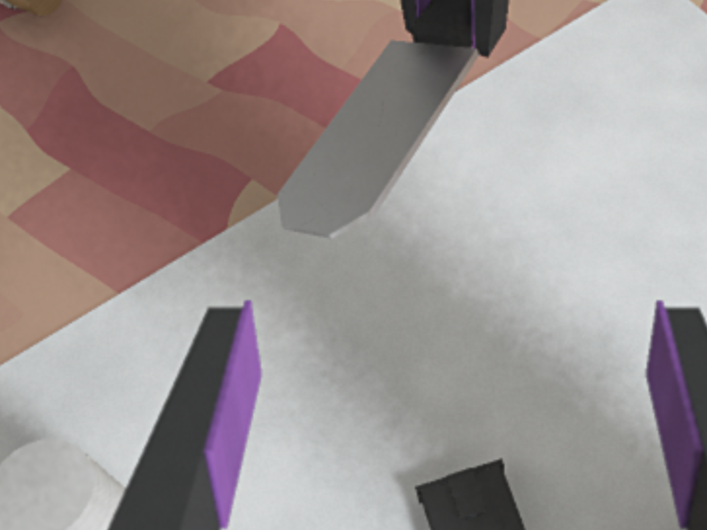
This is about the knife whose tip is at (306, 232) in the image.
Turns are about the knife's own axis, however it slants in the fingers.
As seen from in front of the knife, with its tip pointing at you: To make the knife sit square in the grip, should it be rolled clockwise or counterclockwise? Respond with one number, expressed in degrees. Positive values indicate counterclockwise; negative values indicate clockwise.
-13.4
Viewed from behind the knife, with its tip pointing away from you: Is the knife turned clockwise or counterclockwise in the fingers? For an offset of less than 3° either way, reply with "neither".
clockwise
